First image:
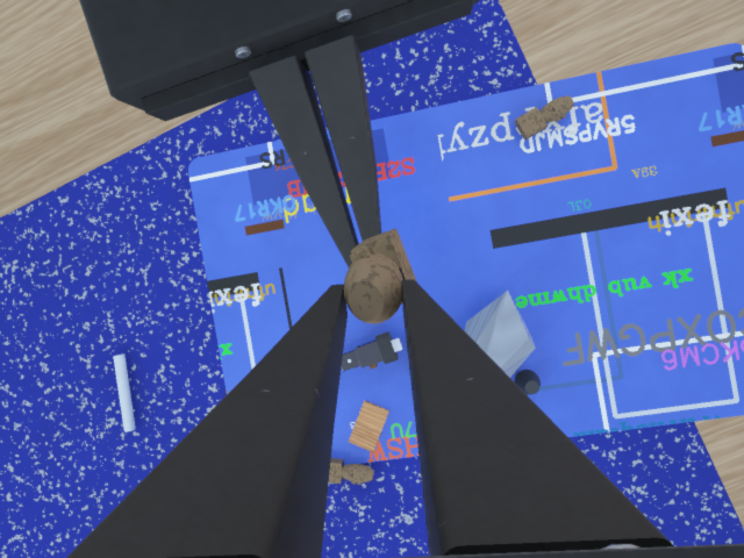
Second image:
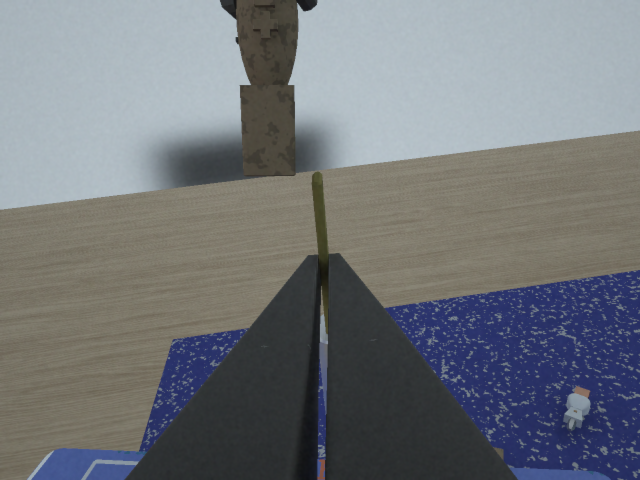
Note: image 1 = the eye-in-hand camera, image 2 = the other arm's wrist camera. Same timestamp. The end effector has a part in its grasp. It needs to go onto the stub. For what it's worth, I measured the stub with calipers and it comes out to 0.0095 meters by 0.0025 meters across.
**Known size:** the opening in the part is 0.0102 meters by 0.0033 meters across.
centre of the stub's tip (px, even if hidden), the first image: (364, 289)
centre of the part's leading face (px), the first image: (389, 262)
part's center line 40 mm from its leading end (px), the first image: (369, 294)
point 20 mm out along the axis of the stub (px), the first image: (352, 289)
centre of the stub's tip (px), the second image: (316, 176)
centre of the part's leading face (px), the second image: (271, 172)
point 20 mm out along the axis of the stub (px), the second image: (309, 91)
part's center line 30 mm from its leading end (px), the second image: (267, 32)
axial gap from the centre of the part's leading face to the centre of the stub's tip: 3.5 mm
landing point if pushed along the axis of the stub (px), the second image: (273, 187)
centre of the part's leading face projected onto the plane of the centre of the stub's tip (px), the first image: (391, 263)

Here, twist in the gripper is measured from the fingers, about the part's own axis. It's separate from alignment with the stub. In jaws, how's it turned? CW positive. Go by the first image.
-17.5°

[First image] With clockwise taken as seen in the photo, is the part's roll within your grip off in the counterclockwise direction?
Yes

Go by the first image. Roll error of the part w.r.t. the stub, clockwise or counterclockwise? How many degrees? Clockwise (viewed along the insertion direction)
counterclockwise, 4.1°

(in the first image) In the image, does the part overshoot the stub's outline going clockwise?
No.

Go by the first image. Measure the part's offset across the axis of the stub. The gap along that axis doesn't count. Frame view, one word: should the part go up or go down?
down

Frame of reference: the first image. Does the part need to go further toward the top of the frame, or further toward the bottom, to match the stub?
Further toward the bottom

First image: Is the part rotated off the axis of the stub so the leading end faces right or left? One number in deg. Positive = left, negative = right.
-0.9

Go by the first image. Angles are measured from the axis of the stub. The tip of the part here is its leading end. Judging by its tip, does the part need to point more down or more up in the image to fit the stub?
down

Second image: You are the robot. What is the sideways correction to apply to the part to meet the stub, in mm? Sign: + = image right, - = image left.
+10.5 mm

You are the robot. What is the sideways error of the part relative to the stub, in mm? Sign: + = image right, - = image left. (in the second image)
-10.5 mm
